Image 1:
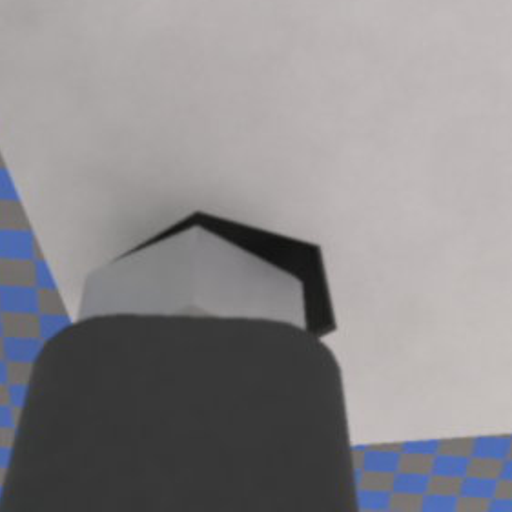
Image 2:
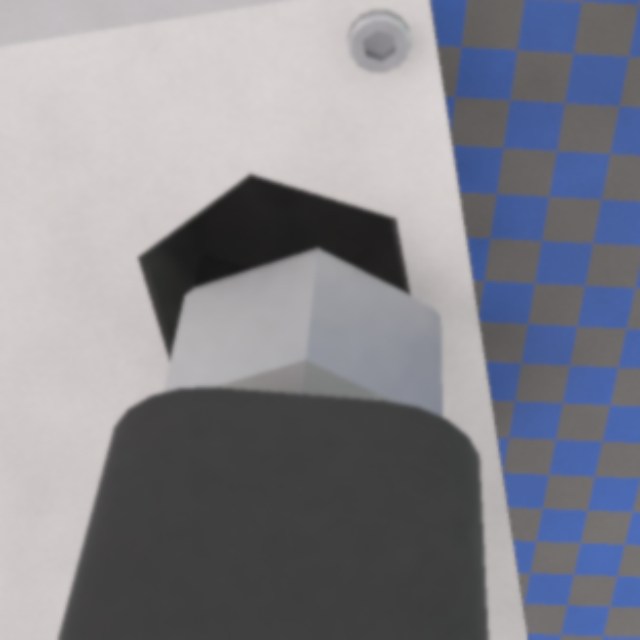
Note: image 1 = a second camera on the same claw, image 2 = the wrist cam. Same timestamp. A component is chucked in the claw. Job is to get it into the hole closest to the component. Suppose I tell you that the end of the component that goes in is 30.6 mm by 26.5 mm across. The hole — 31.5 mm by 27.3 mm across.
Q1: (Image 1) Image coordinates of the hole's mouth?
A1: [222, 298]
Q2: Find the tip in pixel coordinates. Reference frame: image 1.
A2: [192, 319]
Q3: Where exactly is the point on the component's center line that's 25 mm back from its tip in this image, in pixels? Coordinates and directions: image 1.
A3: [182, 486]
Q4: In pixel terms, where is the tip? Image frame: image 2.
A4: [311, 344]
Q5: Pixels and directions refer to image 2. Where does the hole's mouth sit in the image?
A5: [281, 298]
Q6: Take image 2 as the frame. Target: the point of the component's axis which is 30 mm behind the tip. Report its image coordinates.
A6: [283, 617]
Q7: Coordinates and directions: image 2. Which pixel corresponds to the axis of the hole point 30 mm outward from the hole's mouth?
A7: [264, 513]
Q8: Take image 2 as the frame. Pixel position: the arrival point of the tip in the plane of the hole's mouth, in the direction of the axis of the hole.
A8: [312, 314]
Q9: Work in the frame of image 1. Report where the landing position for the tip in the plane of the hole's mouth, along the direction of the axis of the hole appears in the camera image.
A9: [196, 286]
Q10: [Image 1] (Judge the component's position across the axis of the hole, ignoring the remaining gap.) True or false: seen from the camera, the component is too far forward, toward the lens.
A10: True
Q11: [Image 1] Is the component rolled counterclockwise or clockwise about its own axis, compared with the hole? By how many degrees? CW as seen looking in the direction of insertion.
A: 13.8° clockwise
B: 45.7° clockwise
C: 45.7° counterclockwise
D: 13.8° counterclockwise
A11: A
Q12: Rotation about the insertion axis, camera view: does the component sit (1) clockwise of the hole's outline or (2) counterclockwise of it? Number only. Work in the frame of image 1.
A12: 1
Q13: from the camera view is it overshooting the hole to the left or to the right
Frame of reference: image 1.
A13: to the left
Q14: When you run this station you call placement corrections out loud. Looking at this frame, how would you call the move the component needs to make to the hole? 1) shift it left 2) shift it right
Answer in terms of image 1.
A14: 2
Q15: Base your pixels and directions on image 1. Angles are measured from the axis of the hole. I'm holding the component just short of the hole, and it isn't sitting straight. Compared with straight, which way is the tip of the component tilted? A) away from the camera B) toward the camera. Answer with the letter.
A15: A
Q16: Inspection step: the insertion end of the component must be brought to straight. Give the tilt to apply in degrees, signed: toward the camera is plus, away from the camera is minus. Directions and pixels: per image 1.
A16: 9.9°
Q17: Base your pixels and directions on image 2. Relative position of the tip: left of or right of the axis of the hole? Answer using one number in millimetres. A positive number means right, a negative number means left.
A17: 3.6
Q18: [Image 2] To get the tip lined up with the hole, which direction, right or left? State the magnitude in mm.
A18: left, 3.6 mm
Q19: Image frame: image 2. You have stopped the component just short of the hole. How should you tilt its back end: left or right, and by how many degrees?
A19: Right, 2.7°
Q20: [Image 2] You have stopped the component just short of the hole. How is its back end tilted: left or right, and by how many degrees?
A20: Left, 2.7°
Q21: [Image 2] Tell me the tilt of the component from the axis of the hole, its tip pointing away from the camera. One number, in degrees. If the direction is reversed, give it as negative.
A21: -9.8
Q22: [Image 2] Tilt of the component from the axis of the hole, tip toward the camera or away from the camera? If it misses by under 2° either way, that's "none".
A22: toward
